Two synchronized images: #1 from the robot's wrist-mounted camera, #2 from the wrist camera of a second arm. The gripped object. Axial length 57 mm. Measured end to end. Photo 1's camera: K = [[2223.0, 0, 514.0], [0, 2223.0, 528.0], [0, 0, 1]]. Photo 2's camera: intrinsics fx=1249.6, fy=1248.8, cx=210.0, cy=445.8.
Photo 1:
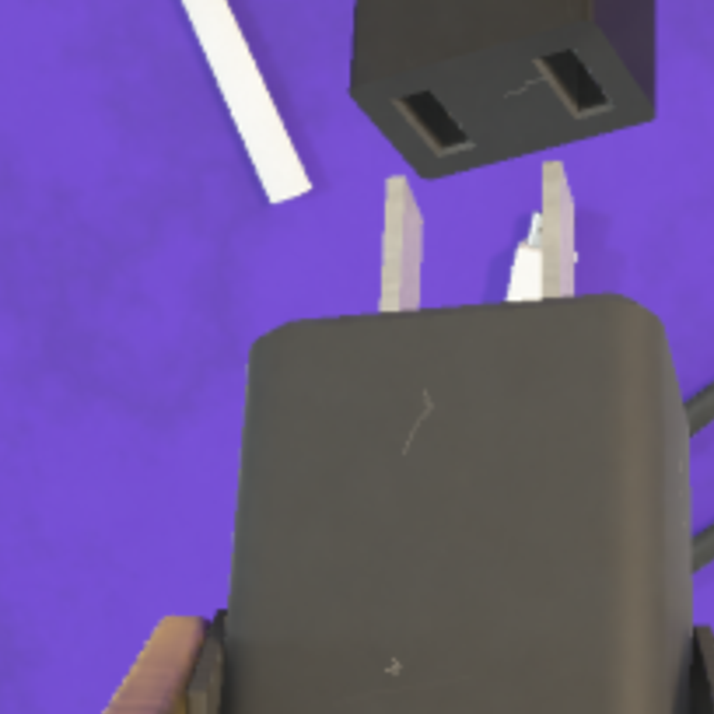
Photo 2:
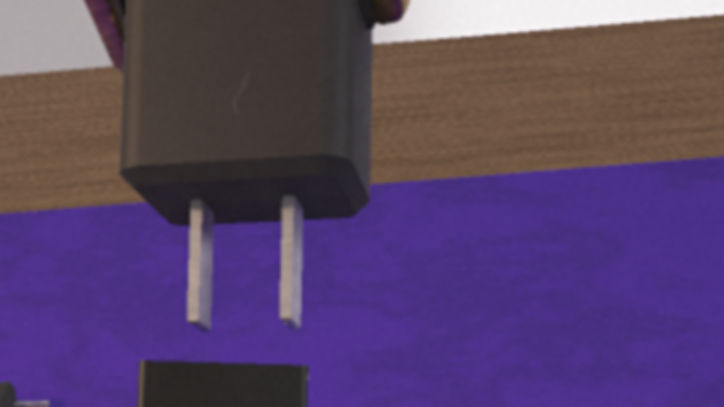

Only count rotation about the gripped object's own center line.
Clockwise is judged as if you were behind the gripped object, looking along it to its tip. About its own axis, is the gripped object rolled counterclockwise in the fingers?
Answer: Yes
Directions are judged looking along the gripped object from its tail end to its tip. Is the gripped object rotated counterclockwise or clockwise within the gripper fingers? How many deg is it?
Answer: Counterclockwise, 12.7°
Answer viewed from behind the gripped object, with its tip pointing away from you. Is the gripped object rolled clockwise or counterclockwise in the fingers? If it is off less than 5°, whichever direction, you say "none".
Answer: Counterclockwise
